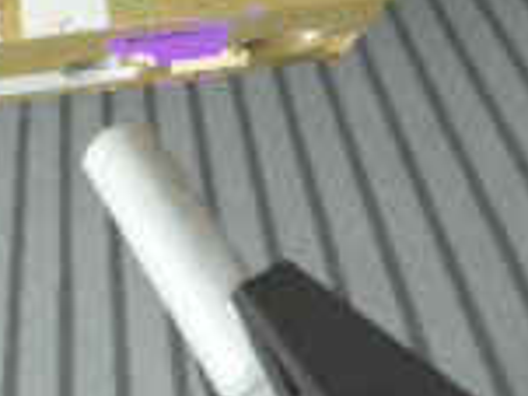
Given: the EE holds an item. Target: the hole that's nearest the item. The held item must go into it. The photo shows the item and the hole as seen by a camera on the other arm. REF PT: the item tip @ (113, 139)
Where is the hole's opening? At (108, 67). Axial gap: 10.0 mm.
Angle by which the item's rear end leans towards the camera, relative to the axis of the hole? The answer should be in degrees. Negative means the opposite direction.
22
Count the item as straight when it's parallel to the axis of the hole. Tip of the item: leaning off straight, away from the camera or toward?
Away
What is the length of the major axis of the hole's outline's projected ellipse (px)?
81
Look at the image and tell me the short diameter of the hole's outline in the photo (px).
19
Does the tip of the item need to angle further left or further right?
Further right
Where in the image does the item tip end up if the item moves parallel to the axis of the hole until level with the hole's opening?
(105, 64)
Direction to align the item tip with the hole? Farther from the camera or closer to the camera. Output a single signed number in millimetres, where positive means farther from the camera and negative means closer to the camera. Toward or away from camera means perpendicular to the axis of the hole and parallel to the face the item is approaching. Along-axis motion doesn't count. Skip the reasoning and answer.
1.9
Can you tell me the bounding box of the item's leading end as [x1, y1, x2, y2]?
[87, 119, 138, 159]
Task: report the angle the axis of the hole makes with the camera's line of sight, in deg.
76
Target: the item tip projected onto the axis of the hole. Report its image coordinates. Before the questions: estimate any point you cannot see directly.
(117, 141)
